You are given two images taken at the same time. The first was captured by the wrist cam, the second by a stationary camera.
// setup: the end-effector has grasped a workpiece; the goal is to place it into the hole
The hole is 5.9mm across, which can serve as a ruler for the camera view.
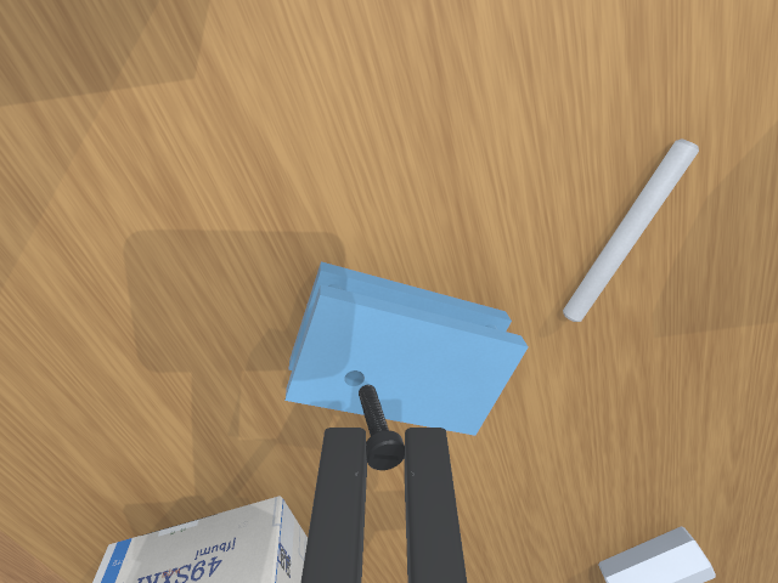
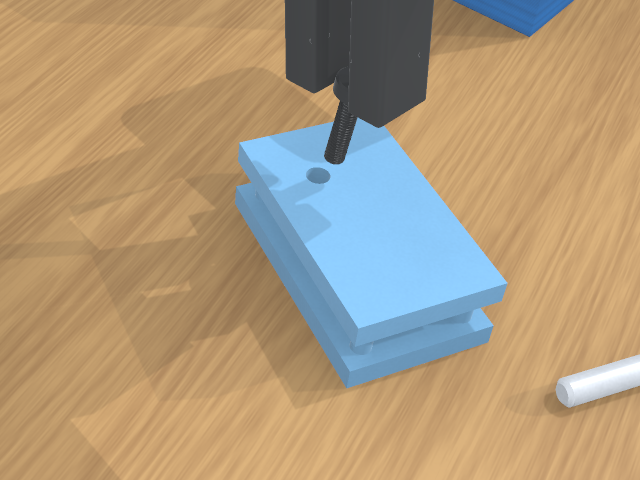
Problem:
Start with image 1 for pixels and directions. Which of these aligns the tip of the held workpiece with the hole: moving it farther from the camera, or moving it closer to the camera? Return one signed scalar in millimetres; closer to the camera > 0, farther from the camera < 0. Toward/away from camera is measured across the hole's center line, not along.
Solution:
-1

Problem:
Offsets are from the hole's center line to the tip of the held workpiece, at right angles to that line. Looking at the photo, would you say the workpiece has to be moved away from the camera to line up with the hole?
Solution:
Yes

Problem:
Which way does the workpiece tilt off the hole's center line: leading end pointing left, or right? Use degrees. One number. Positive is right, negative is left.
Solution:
-7

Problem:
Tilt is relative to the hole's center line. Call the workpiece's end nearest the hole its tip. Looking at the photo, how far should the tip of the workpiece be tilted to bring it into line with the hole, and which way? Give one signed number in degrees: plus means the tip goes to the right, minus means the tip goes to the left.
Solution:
7°

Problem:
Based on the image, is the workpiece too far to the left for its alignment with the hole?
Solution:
No

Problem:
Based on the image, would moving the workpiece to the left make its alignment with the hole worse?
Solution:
No

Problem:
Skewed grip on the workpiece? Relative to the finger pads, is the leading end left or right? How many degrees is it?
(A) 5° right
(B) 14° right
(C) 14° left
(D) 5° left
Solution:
C
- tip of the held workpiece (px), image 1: (366, 391)
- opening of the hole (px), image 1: (354, 378)
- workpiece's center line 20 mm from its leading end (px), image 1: (383, 444)
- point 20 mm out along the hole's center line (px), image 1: (358, 429)
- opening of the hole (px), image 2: (318, 175)
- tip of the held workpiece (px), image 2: (334, 157)
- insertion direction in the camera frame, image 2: [-0.11, 0.71, 0.70]
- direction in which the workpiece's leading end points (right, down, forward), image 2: [-0.21, 0.64, 0.74]
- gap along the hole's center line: 7 mm
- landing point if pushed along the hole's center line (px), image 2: (330, 180)
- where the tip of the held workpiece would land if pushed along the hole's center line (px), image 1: (365, 374)

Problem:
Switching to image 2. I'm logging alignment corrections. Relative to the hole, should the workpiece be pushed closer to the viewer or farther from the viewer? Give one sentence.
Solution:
It should be pushed farther from the viewer.

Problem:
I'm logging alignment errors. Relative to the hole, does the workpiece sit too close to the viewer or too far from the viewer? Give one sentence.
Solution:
It sits too close to the viewer.

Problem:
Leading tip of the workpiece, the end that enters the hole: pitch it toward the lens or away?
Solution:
Toward the lens
